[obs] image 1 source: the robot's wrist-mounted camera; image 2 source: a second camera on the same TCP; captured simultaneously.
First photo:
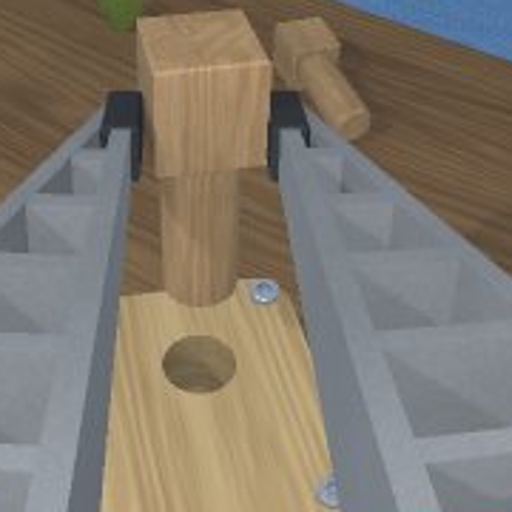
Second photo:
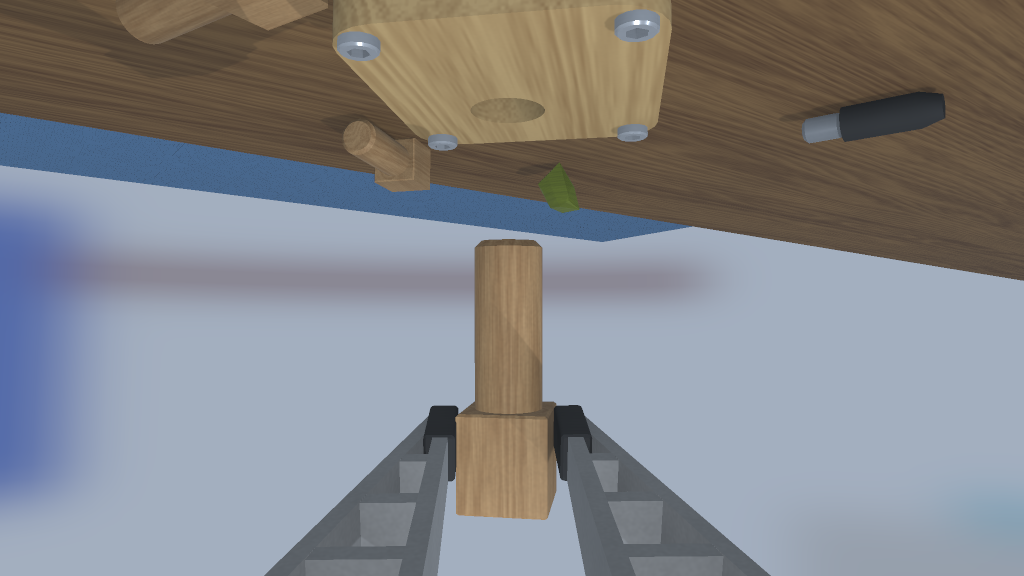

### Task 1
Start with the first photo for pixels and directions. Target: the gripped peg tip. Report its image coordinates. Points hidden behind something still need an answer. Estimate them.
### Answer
[199, 286]
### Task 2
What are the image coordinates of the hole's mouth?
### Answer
[199, 363]
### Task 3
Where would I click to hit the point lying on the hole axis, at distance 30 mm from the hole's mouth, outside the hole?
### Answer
[200, 276]
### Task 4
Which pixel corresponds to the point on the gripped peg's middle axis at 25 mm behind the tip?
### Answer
[200, 186]
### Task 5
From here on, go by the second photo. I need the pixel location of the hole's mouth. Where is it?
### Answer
[507, 111]
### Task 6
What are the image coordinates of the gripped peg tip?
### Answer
[508, 240]
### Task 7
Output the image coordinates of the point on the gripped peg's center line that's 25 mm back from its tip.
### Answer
[508, 361]
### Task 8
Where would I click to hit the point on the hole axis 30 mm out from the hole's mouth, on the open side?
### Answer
[507, 251]
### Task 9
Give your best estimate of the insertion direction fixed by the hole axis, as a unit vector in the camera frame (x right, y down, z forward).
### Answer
[0.00, -1.00, 0.09]
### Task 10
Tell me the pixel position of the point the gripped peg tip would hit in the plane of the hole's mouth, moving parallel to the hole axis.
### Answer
[508, 110]
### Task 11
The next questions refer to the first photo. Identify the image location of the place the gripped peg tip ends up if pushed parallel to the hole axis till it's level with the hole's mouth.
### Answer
[199, 366]
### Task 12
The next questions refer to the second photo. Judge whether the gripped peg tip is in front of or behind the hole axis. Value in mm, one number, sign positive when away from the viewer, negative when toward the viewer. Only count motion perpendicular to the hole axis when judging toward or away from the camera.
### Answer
-0.7
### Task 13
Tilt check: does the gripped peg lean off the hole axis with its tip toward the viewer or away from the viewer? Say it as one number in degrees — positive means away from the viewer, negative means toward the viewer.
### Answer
-5
